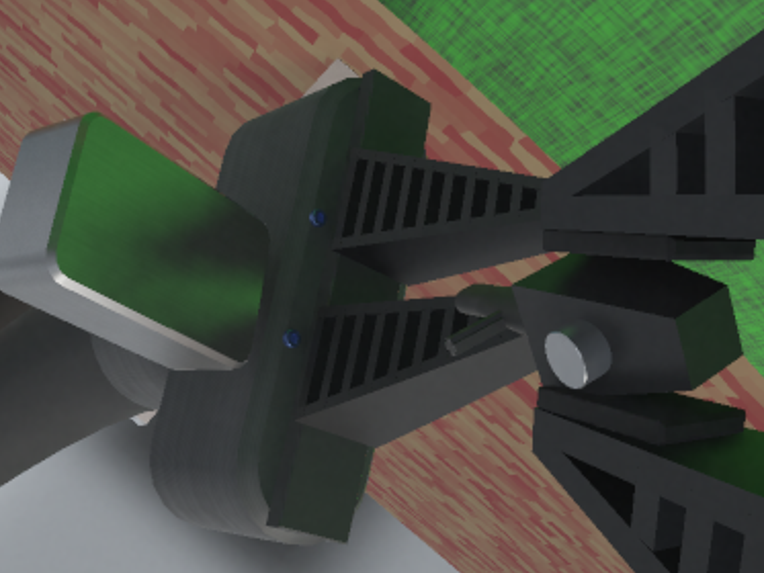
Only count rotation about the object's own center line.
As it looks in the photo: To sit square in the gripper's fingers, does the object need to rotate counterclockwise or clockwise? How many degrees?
Clockwise, 23 degrees
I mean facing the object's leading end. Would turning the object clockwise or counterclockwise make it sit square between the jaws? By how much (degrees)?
Counterclockwise, 23 degrees
